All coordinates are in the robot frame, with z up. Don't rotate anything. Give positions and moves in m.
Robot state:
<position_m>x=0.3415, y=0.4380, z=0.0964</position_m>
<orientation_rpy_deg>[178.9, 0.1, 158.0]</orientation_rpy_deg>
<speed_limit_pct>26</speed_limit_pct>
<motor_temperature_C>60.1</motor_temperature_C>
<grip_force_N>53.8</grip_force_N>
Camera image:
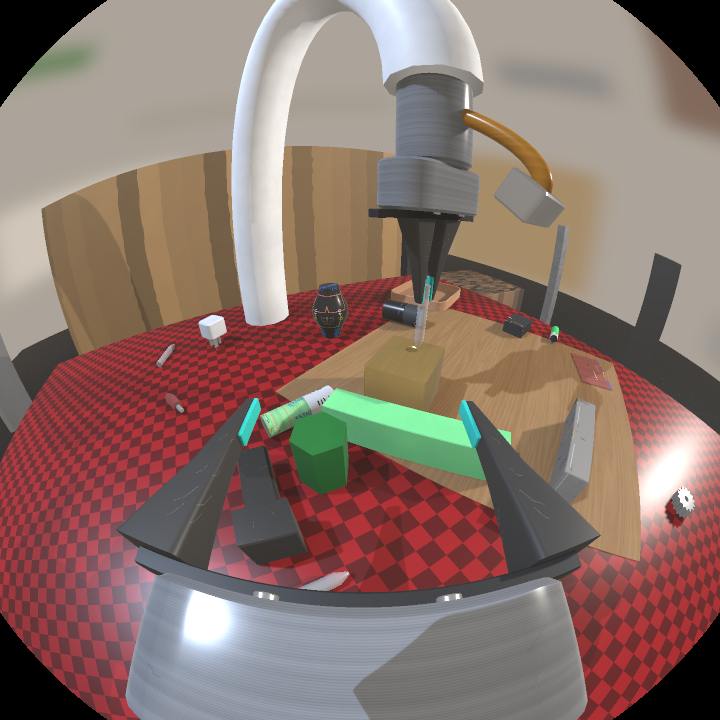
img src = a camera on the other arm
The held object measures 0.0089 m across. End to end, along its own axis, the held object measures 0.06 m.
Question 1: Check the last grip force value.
53.8 N
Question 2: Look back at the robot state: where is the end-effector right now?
x=0.3415, y=0.4380, z=0.0964
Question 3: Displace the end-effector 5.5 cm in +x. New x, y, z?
x=0.3965, y=0.4380, z=0.0964
